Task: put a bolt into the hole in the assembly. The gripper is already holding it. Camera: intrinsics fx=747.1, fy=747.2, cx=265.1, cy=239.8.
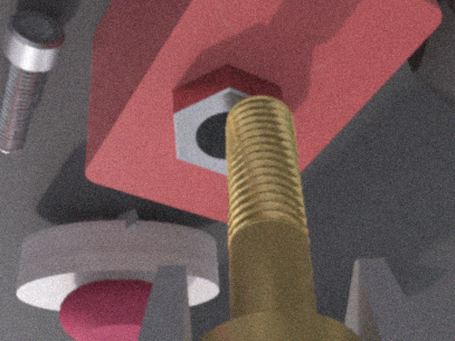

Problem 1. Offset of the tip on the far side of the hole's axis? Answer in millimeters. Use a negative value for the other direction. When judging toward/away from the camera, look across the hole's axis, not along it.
-5
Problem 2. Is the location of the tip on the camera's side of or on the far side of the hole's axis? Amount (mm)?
5 mm to the camera's side
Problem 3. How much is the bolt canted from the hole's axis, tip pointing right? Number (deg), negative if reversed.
+2.3
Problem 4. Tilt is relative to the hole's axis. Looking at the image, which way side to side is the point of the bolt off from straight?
Right
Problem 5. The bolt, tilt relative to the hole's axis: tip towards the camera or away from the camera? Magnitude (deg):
8.2° away
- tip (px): [259, 121]
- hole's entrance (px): [229, 136]
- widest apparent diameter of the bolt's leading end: 66 px
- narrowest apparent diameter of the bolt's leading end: 54 px
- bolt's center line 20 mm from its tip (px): [265, 199]
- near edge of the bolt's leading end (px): [257, 94]
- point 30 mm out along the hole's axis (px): [242, 273]
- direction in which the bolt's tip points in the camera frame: [-0.05, -0.71, 0.70]
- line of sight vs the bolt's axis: 36.6°
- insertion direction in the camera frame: [-0.10, -0.80, 0.59]
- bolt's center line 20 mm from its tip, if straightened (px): [271, 211]
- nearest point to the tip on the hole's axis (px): [230, 146]
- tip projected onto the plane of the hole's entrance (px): [258, 111]
